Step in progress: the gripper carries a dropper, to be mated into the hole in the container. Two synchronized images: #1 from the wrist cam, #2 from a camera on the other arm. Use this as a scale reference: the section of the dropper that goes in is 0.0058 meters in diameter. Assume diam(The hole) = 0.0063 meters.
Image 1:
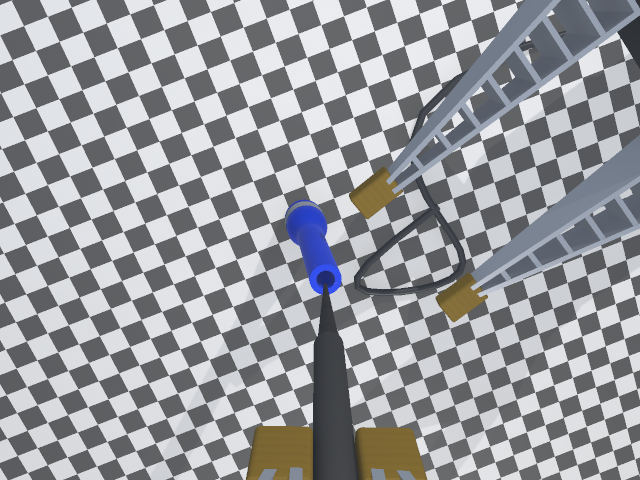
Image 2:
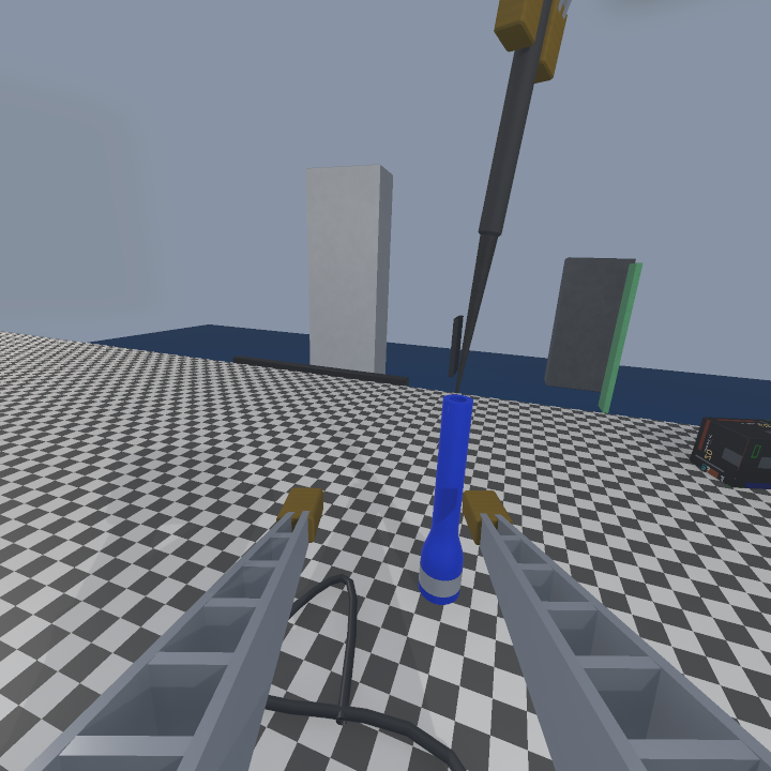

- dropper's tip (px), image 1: [325, 284]
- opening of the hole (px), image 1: [325, 279]
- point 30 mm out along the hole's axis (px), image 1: [337, 313]
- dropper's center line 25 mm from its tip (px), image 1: [326, 308]
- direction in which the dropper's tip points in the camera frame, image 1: [-0.01, -0.21, 0.98]
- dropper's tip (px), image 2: [456, 393]
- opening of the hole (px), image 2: [458, 399]
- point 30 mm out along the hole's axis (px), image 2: [466, 314]
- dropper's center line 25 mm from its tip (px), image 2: [470, 323]
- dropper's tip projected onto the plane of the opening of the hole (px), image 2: [455, 398]
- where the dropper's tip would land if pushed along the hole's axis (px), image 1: [324, 282]
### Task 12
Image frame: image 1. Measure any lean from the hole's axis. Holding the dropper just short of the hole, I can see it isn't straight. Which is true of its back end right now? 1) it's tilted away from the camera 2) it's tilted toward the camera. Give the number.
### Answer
2
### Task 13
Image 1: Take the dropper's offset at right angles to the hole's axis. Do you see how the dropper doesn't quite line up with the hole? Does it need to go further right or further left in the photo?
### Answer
It needs to go further right.
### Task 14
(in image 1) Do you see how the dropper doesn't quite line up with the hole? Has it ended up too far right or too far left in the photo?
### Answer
It's ended up too far left.
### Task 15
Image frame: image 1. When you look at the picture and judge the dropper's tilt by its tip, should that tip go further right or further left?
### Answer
The tip should go further left.
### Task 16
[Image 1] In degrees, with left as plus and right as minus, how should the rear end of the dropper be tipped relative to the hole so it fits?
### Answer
-4°
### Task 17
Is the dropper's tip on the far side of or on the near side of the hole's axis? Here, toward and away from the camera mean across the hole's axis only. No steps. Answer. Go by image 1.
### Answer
far side
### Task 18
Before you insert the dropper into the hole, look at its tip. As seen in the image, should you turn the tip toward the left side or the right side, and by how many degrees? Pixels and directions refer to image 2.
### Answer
The right side, 6 degrees
